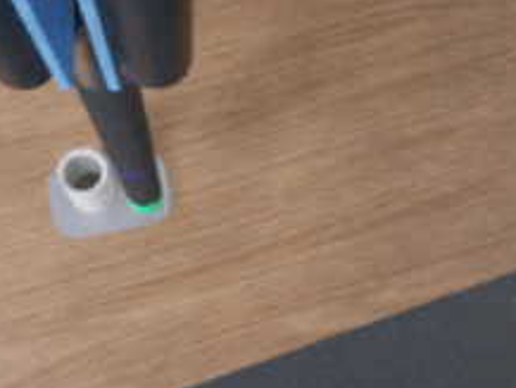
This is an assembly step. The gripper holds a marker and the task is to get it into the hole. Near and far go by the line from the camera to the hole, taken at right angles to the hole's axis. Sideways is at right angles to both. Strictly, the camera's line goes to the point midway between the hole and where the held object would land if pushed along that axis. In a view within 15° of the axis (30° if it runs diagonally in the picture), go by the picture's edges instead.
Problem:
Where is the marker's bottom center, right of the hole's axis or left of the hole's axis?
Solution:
right

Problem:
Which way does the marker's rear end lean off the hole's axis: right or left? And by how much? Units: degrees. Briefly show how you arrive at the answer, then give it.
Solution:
Bottom at (146,198)
50 mm back along its center line: (133,158)
If it were straight, that would be at (140,156)
The difference has a component of 7.1 px left
At about 3.17 px/mm, that's 7.1 / 3.17 = 2.2 mm
Its rear end leans asin(2.2 / 50) = 3° that way, so its bottom points right
So: left, 3°

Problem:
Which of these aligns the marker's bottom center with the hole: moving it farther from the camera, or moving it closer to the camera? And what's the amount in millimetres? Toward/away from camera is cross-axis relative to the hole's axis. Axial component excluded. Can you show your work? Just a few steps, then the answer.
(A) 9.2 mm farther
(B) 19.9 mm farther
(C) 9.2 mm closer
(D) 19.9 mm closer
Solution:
Bottom at (146,198), hole at (82,171)
Gap along the axis ≈ 2.3 mm
Pushed straight in, it lands at (147,199)
Its miss has a component of 46.6 px closer to the camera
Scale that way ≈ 2.34 px/mm
Offset = 46.6 / 2.34 = 19.9 mm
So: B

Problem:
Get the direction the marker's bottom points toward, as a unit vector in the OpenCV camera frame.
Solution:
[-0.02, 0.20, 0.98]

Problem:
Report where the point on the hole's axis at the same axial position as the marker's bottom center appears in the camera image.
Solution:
(81,169)
